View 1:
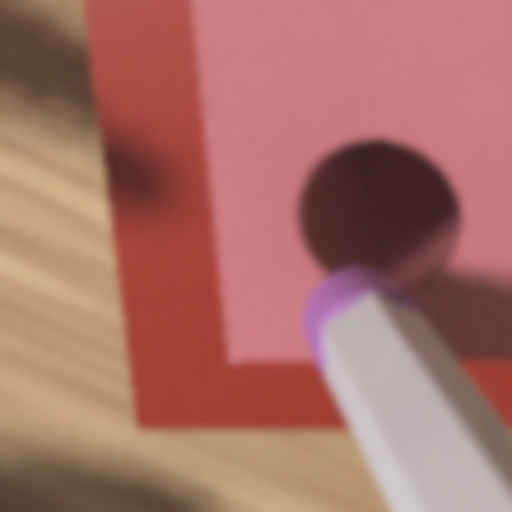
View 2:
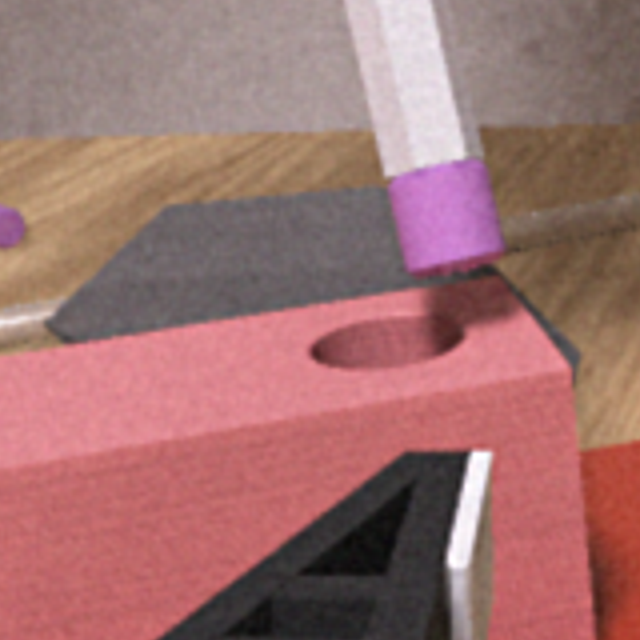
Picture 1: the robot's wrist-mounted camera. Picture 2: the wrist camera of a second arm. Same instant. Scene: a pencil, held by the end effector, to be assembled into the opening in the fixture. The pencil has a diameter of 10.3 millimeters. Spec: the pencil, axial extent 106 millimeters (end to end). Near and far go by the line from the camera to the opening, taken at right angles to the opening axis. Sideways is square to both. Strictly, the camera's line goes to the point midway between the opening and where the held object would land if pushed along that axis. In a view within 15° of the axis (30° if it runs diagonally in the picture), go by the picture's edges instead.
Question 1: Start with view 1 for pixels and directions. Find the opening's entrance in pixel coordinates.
(380, 220)
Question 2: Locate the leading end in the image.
(355, 317)
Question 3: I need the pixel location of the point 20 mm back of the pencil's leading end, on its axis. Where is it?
(392, 376)
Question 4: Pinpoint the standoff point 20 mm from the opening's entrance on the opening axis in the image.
(342, 284)
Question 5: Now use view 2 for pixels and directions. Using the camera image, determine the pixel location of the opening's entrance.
(387, 339)
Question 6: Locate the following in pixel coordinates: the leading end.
(458, 270)
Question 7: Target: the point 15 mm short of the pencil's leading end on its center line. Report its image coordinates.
(425, 125)
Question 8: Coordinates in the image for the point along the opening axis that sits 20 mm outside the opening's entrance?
(363, 150)
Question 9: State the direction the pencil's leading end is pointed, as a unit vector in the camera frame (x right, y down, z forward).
[0.22, 0.97, 0.00]
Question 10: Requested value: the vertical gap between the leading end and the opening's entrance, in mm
6.7
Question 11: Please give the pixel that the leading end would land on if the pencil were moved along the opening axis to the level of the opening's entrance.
(465, 332)
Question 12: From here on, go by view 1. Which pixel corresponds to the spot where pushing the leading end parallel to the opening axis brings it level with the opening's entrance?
(367, 294)
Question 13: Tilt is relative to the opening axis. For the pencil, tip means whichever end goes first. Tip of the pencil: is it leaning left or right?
Left.
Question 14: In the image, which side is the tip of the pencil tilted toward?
Left
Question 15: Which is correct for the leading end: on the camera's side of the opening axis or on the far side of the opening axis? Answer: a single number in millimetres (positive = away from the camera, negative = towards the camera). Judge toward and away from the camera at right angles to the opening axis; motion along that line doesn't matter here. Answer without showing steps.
+7.6
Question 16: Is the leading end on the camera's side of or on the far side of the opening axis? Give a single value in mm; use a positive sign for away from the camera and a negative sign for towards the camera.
+7.6
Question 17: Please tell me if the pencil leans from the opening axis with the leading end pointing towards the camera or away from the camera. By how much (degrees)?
14° away
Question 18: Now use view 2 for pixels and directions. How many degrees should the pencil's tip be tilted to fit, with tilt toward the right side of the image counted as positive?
-6°
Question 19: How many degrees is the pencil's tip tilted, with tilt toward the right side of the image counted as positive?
6°
